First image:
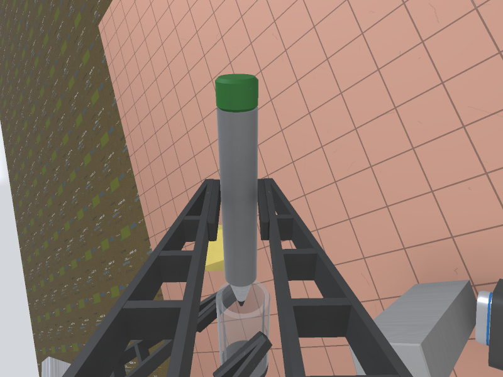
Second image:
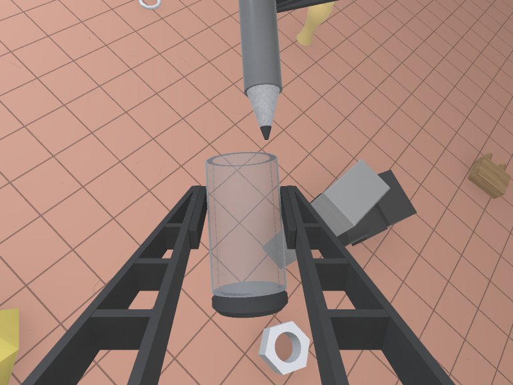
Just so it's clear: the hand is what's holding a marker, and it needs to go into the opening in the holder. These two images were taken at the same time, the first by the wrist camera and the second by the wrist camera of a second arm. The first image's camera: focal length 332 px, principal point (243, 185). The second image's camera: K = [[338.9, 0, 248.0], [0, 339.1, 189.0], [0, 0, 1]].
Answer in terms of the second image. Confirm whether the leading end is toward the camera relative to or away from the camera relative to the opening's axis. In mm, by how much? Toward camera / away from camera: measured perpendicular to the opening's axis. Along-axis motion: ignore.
Toward, 5.1 mm

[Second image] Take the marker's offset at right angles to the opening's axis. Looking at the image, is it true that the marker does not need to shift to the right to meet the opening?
Yes

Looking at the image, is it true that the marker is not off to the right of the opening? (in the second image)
No
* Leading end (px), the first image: (241, 305)
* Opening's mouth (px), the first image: (243, 296)
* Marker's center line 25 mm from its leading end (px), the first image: (240, 259)
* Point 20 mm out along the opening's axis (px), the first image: (242, 262)
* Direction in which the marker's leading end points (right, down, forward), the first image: [0.01, 0.89, 0.45]
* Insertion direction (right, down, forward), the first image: [0.01, 0.89, 0.45]
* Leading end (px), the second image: (266, 139)
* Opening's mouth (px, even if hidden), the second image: (241, 159)
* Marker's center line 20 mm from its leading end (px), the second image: (262, 82)
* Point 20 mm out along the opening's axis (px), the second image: (238, 104)
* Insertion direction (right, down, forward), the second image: [0.06, 0.99, -0.11]
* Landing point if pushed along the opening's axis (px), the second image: (267, 155)
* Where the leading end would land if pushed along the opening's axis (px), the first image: (241, 314)
